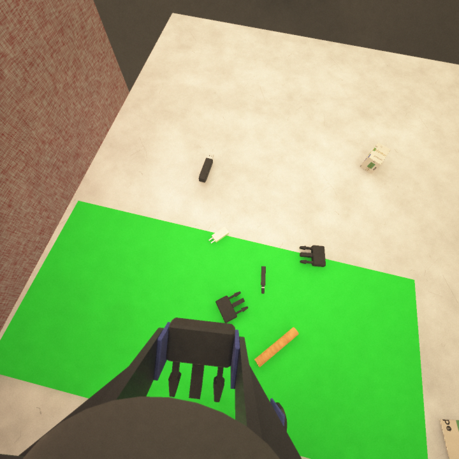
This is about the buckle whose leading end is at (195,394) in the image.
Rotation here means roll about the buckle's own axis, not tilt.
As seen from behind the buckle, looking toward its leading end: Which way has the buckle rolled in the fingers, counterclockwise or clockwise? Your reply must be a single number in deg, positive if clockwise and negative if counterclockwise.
1
